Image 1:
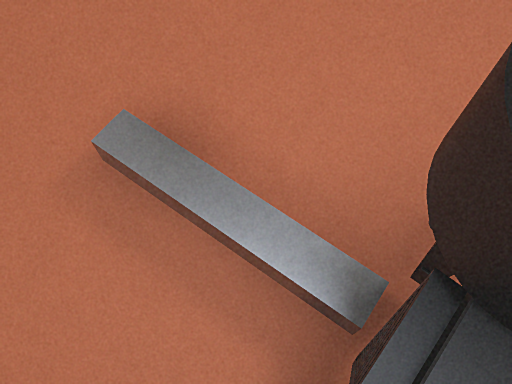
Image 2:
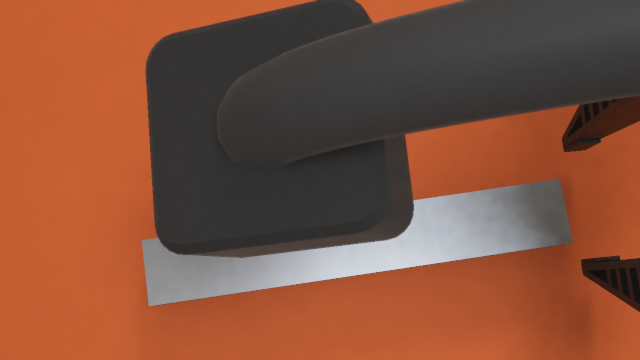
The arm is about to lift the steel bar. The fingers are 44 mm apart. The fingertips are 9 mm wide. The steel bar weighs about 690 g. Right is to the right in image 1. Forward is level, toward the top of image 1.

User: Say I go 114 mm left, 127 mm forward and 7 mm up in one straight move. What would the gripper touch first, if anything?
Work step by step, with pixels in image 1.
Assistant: Path of the gripper's tip: (393, 319) to (168, 88)
Height above the table: 11 mm to 18 mm
After 33 mm, a finger hits the steel bar at (311, 293).
Answer: The steel bar
